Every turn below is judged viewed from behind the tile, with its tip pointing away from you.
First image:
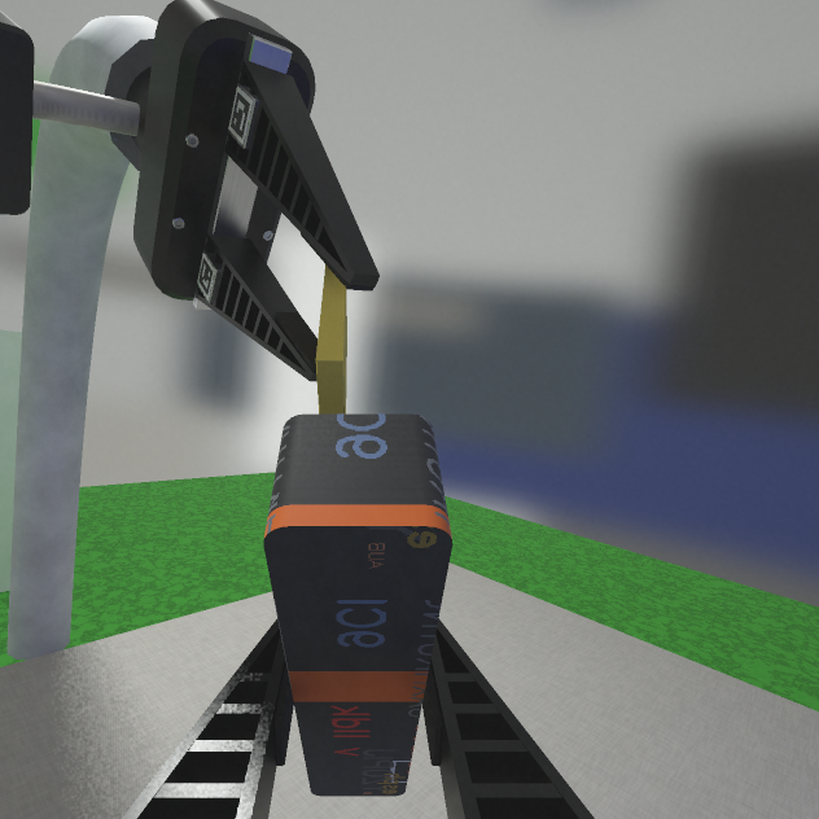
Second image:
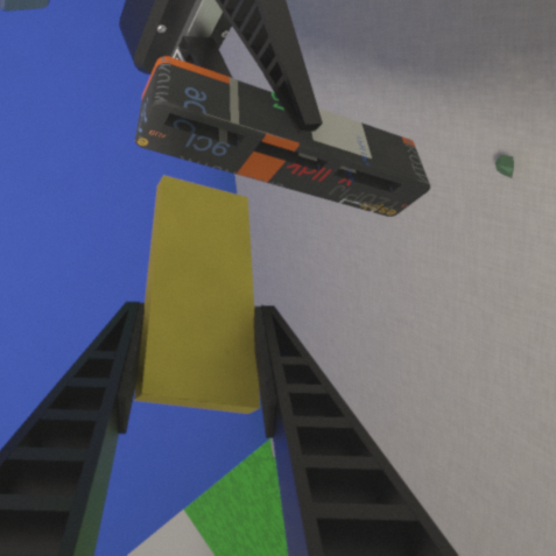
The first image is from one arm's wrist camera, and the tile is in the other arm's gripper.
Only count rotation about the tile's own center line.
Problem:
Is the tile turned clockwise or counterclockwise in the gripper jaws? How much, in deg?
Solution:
Clockwise, 21°
